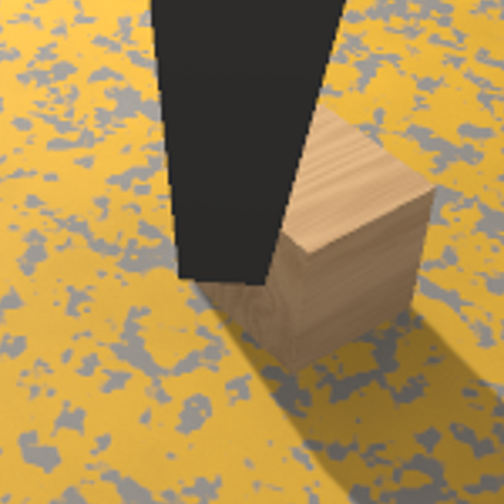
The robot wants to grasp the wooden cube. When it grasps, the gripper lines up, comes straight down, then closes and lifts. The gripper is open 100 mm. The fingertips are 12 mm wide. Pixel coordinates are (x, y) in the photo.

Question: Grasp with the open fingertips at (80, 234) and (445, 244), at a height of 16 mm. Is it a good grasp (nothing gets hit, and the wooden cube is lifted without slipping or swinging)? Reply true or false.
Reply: true
